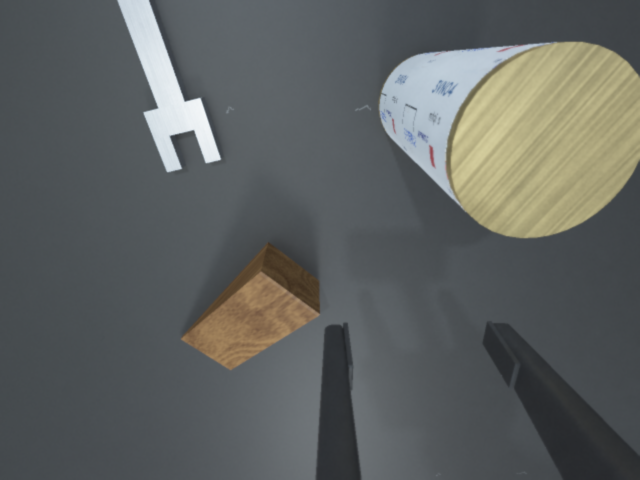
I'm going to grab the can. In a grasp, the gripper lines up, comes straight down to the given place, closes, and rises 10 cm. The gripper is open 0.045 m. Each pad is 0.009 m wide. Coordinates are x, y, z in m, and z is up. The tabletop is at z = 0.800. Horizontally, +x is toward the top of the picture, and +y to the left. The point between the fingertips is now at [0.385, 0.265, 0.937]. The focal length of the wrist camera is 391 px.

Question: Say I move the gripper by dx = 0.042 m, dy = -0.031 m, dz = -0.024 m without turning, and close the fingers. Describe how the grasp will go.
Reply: A finger hits the can on the way in.

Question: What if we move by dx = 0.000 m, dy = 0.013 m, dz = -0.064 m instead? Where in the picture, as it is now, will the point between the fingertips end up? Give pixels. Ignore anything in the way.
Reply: [356, 248]

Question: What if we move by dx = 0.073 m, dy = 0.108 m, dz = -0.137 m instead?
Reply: [180, 77]

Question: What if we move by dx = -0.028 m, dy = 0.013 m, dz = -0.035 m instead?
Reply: [361, 335]

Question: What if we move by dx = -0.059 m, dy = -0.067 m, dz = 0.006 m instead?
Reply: [580, 467]
